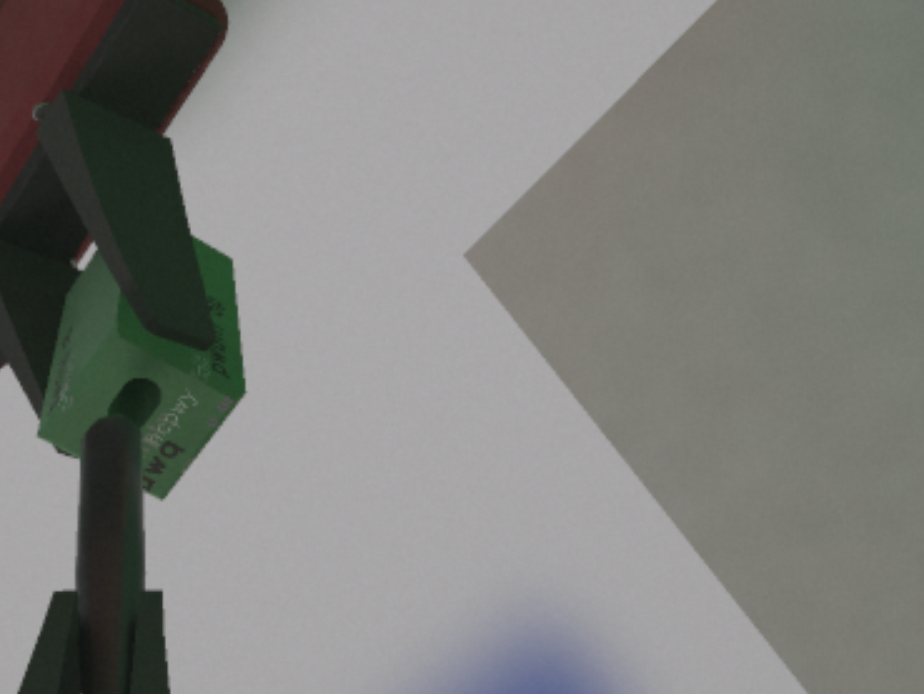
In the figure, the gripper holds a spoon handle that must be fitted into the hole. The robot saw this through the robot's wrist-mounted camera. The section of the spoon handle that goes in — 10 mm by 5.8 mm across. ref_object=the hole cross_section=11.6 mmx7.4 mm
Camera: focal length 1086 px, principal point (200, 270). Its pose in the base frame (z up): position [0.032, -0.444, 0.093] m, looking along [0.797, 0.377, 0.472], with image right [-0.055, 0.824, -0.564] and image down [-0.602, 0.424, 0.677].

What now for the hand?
Tilt the spoon handle's back end 3° left and 2° towards the camera, pivoting on its leading end. Roll it 43° counterclockwise, as seen from its back end. Move the spoon handle 4 mm right and 2 mm away from the camera. Then slide it straight in.
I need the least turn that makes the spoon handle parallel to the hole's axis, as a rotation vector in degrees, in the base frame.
[0, -1, 4]
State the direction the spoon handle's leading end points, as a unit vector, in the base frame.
[0.99, 0.08, 0.14]
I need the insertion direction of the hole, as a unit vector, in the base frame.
[0.98, 0.15, 0.14]
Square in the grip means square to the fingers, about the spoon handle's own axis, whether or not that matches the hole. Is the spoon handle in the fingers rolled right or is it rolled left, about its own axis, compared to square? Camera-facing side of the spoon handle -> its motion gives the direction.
left
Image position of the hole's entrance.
(134, 404)
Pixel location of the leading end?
(111, 423)
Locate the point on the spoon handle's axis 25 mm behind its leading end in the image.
(110, 524)
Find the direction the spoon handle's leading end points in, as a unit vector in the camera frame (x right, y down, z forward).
[-0.07, -0.47, 0.88]
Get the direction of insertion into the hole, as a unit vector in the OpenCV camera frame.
[-0.02, -0.43, 0.90]
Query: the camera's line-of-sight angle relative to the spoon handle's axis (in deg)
36
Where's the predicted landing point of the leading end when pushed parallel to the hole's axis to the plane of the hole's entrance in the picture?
(114, 393)
